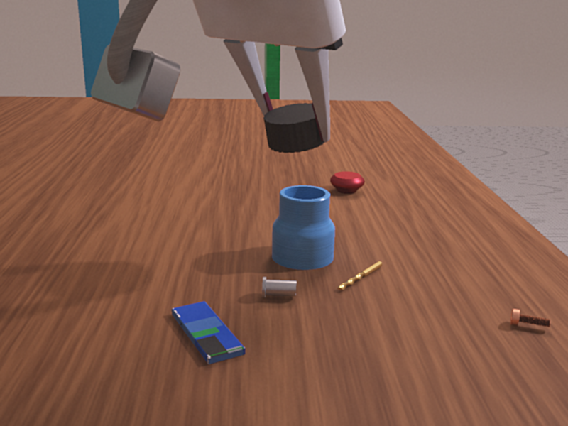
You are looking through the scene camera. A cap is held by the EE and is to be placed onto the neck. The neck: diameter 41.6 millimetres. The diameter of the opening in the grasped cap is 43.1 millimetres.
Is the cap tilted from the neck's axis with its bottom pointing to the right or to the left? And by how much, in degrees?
Right, 9 deg
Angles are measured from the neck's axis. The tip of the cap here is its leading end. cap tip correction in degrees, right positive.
-9
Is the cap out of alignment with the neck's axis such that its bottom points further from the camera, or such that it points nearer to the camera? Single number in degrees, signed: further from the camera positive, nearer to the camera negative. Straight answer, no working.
7
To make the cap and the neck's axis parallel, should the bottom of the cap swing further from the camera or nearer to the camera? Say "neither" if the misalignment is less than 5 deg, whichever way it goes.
Nearer
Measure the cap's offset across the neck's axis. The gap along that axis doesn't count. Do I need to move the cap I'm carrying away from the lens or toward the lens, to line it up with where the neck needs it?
I need to move it away from the lens.
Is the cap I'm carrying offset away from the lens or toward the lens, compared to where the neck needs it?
It's offset toward the lens.
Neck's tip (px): (304, 192)
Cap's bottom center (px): (297, 141)
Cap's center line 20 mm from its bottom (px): (294, 116)
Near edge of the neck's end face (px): (304, 200)
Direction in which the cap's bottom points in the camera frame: [0.14, 0.88, 0.46]
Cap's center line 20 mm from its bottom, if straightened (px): (298, 115)
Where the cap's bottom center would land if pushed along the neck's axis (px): (296, 195)
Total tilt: 12 deg
